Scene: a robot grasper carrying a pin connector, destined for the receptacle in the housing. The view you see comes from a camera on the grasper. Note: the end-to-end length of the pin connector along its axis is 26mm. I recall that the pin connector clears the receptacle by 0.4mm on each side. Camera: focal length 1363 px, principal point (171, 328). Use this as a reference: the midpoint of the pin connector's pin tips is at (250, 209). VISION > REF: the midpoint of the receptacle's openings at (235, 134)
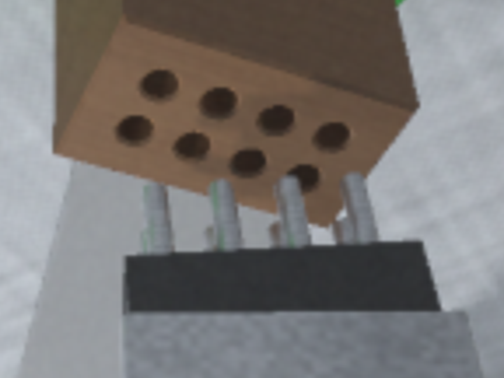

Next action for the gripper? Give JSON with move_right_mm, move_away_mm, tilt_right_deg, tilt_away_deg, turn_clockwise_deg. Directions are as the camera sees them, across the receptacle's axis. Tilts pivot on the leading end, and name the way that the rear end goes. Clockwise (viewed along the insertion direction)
{"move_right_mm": -0.6, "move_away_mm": -0.7, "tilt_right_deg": -3, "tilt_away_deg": -2, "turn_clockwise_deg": 21}
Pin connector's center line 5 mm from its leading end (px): (259, 258)
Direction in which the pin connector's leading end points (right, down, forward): [-0.10, -0.79, 0.60]

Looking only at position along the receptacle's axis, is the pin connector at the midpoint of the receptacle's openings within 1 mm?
No
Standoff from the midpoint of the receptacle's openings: 8 mm
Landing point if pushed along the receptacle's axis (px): (242, 140)
